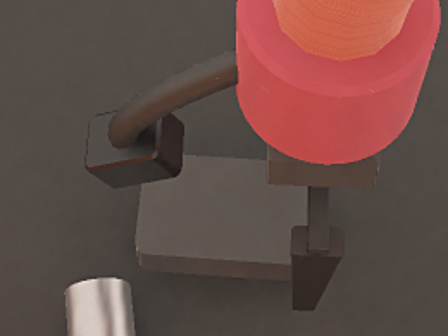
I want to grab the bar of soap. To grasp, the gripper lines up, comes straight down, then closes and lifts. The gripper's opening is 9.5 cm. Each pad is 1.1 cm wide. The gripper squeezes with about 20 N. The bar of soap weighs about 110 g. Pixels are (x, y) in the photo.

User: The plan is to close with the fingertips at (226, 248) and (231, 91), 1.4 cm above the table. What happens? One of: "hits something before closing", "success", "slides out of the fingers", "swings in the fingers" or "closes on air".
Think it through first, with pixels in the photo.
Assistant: Way in: a finger hits the bar of soap at (234, 250).
Answer: hits something before closing
